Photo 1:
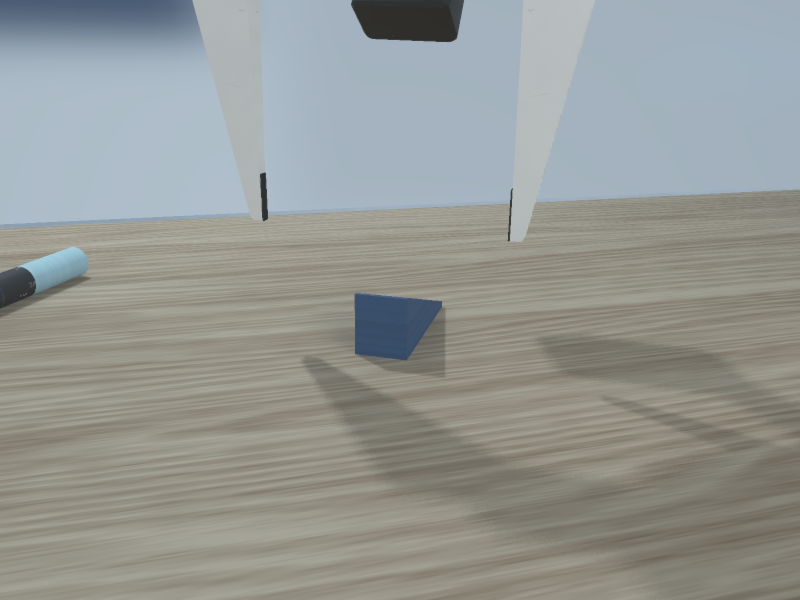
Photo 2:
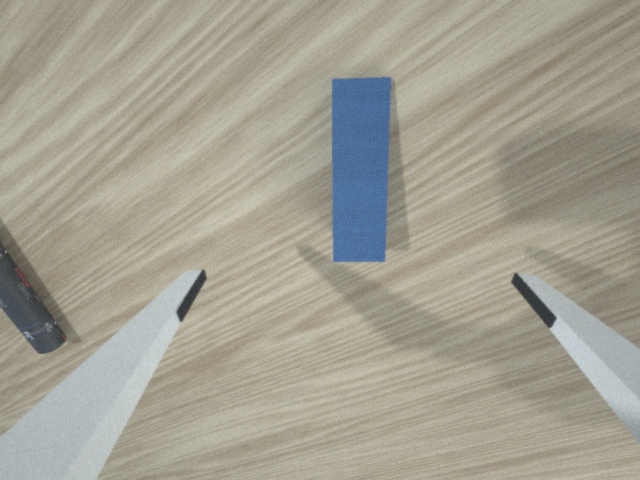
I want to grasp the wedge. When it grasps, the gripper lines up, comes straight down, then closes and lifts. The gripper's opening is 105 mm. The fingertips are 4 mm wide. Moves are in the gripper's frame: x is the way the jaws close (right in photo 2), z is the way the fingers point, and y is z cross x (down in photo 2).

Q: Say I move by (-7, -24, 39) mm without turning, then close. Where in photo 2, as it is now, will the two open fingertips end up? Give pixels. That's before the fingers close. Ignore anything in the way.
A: (212, 171) and (464, 171)

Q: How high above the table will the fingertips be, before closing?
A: 13 mm

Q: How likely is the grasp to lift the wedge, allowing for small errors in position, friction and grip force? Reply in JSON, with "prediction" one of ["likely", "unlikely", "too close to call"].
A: {"prediction": "too close to call"}

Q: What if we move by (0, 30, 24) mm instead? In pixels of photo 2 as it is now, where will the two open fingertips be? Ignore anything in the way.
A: (238, 292) and (462, 295)

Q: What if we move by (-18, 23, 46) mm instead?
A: (213, 253) and (414, 255)

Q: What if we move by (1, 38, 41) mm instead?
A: (249, 282) and (447, 284)

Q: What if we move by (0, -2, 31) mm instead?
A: (231, 225) and (474, 227)

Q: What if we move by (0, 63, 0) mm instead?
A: (235, 382) and (464, 387)
